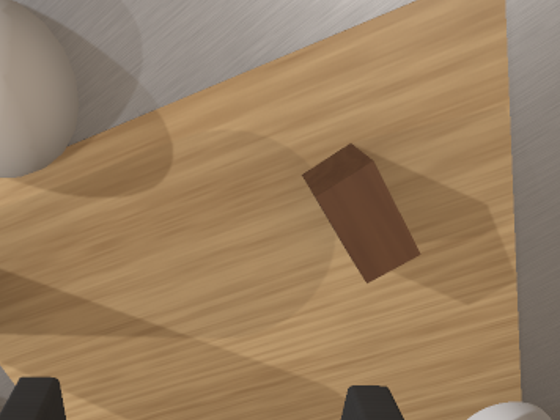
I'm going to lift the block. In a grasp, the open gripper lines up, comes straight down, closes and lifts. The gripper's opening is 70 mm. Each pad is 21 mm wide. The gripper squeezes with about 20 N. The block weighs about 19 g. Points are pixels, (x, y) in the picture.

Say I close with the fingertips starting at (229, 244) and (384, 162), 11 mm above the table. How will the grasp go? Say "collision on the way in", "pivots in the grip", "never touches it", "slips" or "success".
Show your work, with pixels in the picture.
Way in: clear.
The fingers overlap it by 20 mm from their tips.
Width at the pads: 25 mm
Once gripped, the pads press on it head-on.
Weight: about 19 g
Center of mass: (358, 213), 15 mm horizontally from the middle of where it's gripped
The pads can hold that.
Answer: success
